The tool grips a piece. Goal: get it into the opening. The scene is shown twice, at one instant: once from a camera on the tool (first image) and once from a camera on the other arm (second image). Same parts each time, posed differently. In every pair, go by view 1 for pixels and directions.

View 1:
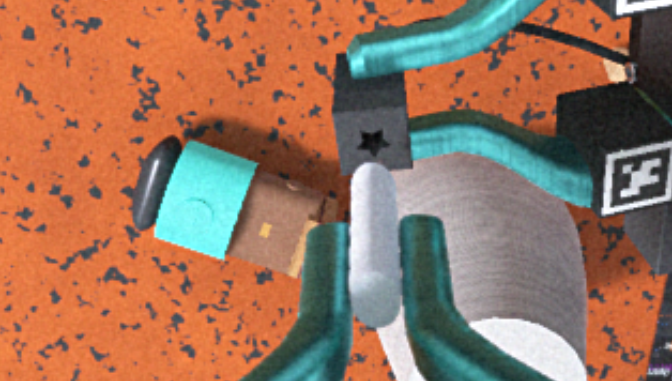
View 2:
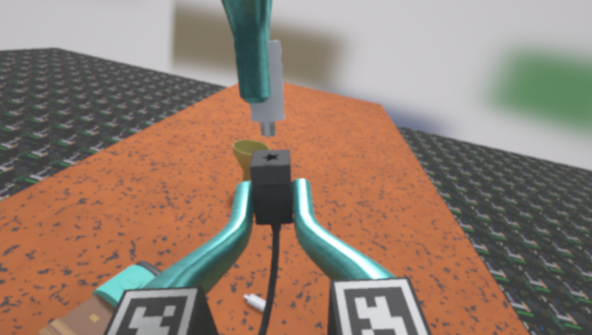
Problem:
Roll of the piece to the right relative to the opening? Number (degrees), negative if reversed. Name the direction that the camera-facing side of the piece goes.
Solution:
0
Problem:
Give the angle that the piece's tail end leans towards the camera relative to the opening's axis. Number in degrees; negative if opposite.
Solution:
0
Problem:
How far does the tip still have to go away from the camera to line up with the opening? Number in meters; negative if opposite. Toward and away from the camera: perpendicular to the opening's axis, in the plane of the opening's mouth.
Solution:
0.0000
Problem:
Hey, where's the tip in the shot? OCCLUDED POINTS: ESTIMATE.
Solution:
[373, 169]
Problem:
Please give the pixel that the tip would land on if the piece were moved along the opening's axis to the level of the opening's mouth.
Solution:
[373, 142]
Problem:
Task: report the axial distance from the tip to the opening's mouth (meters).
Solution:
0.0079

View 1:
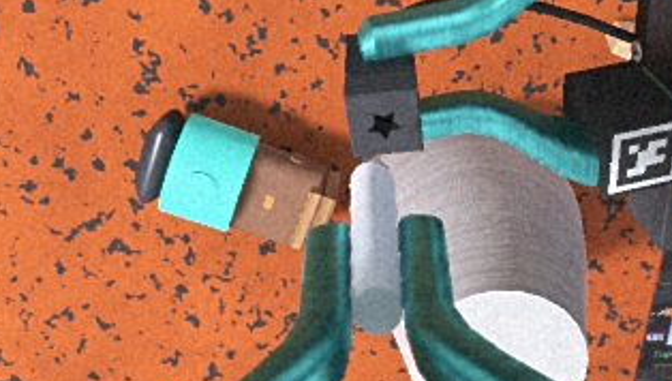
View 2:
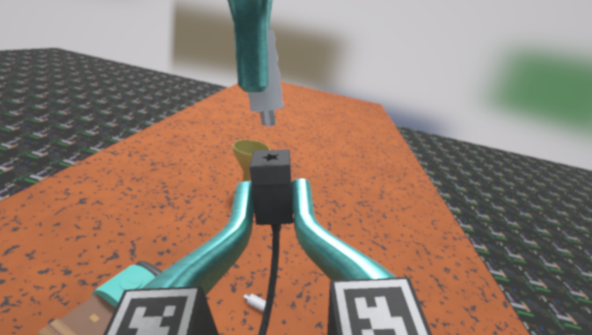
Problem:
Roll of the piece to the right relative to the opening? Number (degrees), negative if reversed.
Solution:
0
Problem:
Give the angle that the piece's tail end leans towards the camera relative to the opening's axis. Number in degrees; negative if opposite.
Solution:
-4
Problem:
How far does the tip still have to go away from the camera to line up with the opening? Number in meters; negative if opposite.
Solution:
0.0000
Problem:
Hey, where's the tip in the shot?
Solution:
[372, 163]
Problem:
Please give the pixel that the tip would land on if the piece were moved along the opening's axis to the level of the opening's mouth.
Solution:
[371, 125]
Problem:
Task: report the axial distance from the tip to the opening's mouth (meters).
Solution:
0.0107

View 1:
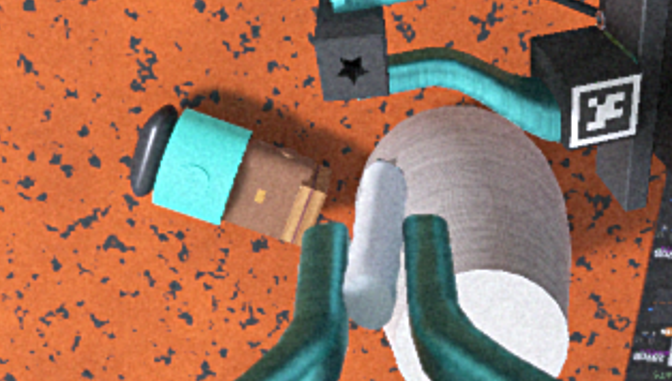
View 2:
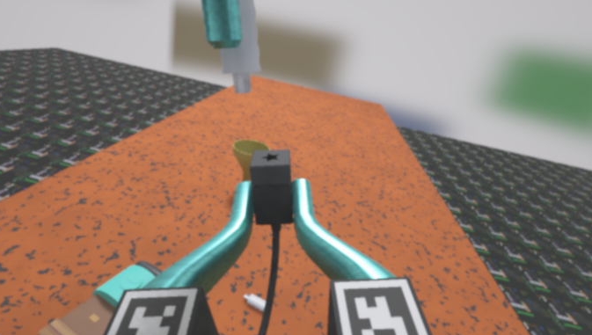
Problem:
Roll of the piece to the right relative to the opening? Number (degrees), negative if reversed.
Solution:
0
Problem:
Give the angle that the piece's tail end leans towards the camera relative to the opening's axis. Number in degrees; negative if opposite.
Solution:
-1
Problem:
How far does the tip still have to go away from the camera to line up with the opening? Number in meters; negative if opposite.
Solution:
-0.0053
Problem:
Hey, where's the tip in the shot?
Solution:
[388, 167]
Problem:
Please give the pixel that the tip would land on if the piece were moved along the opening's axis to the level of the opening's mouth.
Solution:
[385, 94]
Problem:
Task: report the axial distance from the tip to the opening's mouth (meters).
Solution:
0.0234

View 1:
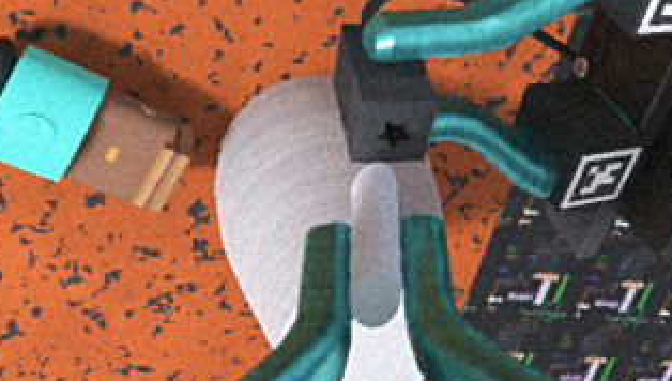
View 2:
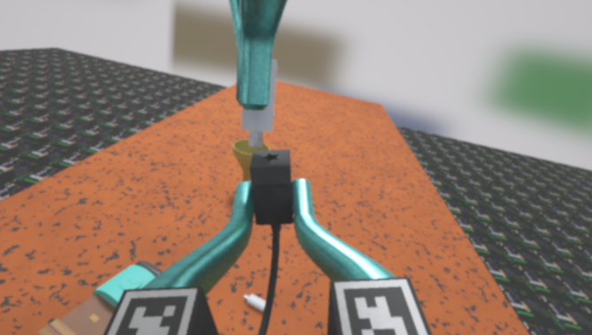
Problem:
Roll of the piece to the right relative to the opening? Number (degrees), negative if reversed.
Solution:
-1
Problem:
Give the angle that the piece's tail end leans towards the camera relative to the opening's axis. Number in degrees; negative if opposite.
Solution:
11
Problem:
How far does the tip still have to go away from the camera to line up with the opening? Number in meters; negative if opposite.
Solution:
-0.0035
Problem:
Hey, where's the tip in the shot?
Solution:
[373, 169]
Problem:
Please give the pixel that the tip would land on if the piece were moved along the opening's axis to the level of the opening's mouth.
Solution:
[370, 157]
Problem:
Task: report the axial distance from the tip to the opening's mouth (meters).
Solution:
0.0030

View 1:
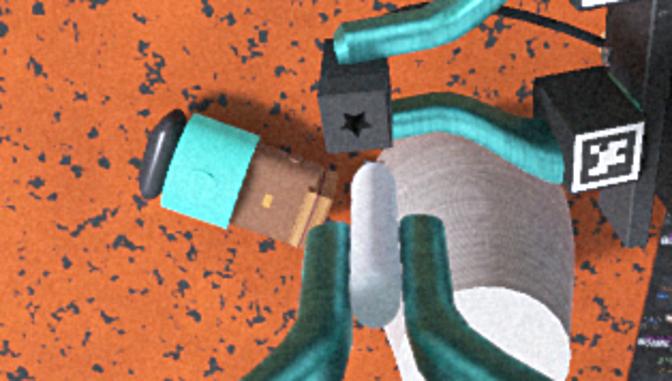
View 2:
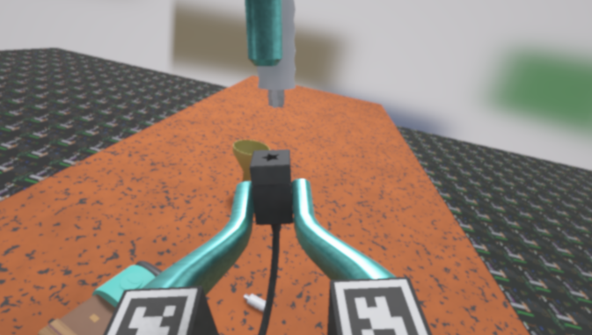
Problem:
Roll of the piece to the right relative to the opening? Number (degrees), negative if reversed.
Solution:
7
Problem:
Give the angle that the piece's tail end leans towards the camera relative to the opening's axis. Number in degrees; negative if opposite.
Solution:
2
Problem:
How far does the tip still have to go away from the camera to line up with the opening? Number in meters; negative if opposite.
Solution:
0.0038
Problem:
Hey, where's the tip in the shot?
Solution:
[373, 169]
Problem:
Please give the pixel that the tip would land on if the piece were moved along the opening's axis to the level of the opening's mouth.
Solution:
[374, 107]
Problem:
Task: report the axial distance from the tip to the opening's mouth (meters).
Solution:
0.0185

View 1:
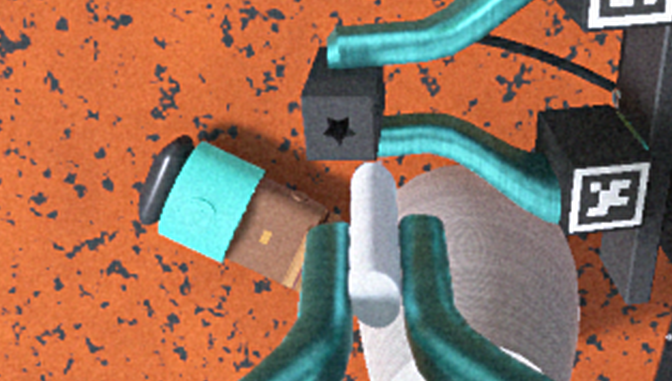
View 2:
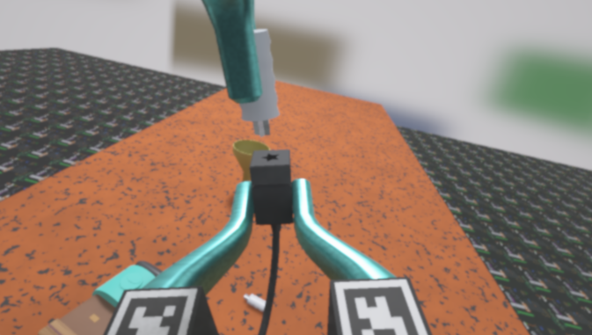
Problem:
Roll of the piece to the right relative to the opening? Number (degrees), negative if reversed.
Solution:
-3
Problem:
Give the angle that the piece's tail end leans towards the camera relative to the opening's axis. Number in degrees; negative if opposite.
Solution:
-2
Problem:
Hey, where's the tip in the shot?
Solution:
[373, 169]
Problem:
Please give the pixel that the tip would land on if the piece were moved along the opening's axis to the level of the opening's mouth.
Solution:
[379, 135]
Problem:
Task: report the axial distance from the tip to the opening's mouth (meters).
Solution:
0.0111
